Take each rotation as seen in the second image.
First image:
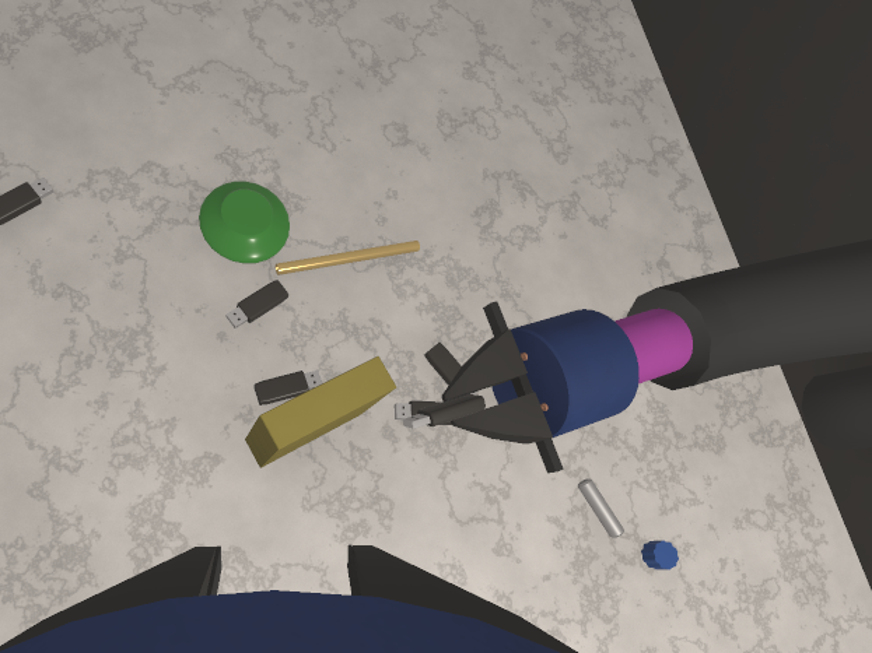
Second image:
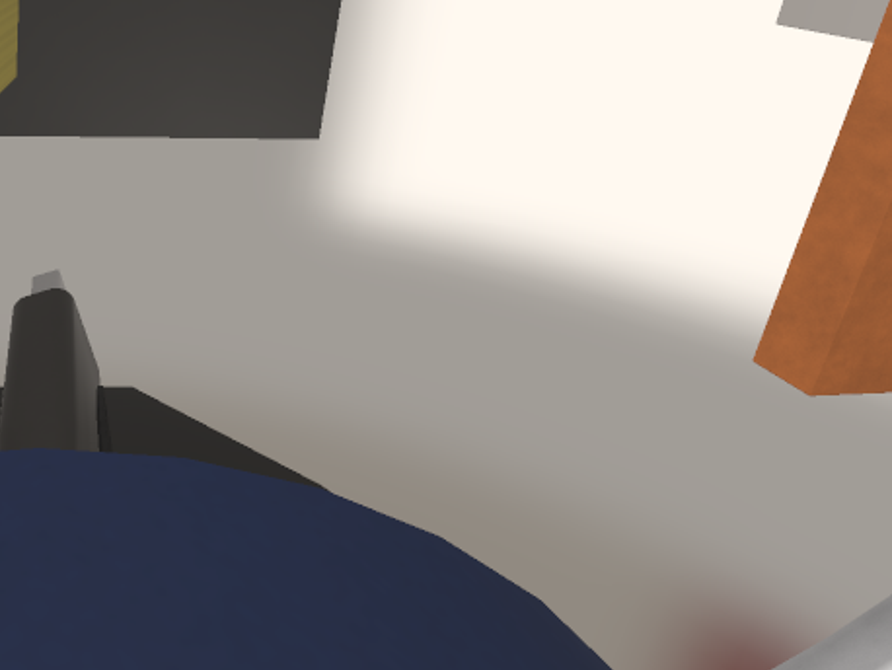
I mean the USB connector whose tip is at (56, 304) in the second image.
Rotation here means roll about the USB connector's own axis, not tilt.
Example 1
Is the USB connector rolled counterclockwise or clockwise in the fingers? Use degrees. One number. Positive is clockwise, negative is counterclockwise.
-18
